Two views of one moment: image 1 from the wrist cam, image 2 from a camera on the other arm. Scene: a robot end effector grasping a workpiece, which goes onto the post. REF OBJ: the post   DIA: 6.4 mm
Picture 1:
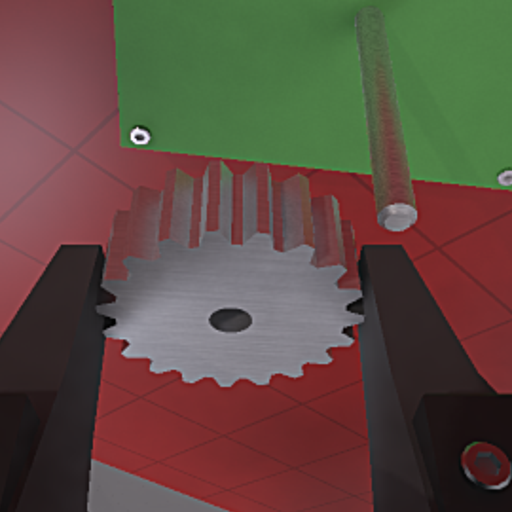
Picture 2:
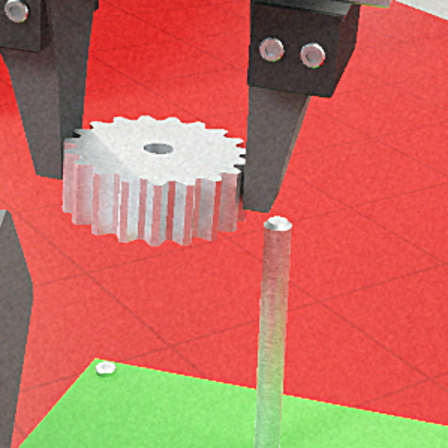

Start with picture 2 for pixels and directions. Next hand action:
Tilt the workpiece's back end 3 degrees to the left, pivoting on its leading end. Shift the workpiece 27.2 mm to the right. Then slide it straight on.
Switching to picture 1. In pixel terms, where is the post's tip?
[397, 222]
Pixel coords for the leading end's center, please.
[232, 252]
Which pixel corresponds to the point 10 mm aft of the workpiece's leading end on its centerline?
[231, 301]
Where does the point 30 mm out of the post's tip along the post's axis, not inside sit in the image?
[421, 391]
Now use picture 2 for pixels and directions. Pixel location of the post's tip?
[277, 220]
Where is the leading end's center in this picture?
[155, 206]
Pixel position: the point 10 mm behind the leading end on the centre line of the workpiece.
[157, 164]
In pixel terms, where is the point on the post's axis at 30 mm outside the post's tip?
[284, 93]
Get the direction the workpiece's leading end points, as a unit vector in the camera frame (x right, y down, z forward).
[-0.12, 0.91, 0.40]
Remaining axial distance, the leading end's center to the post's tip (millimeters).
2.7 mm
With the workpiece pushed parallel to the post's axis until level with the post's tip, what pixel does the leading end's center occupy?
[155, 217]
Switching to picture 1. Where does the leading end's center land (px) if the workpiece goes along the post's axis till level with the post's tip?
[233, 240]
